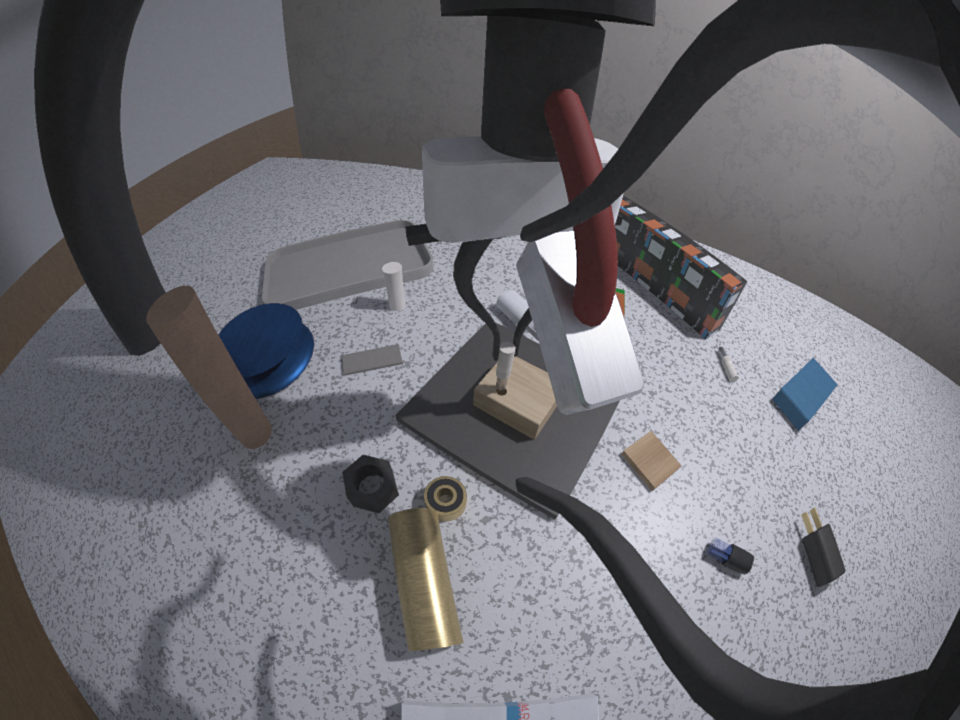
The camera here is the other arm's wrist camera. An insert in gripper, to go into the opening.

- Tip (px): [500, 387]
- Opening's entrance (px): [501, 391]
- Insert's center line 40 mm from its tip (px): [507, 347]
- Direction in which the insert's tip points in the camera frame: [-0.06, 0.66, 0.75]
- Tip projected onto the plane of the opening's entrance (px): [500, 388]
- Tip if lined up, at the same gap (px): [501, 390]
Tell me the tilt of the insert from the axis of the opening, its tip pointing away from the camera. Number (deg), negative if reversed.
0
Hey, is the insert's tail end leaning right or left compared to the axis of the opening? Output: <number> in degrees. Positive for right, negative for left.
+1
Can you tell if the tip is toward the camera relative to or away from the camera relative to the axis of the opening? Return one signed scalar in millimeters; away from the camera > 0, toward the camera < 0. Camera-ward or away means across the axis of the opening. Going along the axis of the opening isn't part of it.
+2
